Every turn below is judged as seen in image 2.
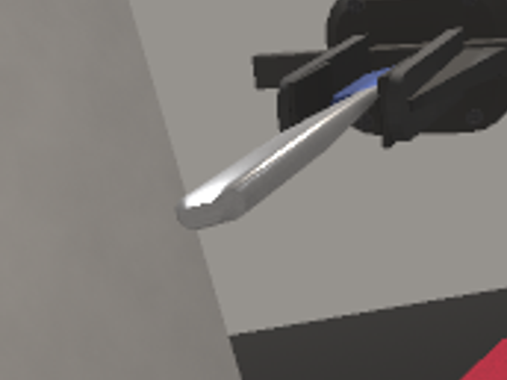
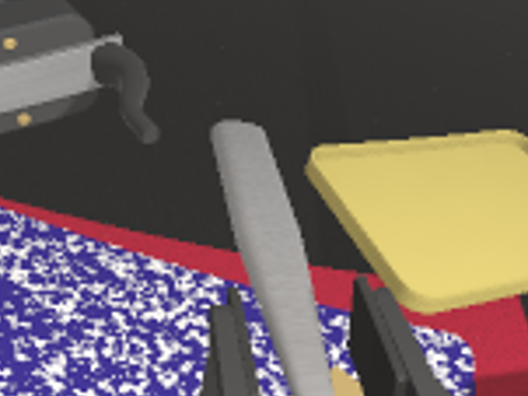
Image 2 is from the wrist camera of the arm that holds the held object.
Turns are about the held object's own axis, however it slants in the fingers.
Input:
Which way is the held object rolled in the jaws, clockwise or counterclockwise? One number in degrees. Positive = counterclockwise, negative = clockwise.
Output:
-13

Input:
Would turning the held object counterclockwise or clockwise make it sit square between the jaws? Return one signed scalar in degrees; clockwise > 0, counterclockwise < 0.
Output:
-13
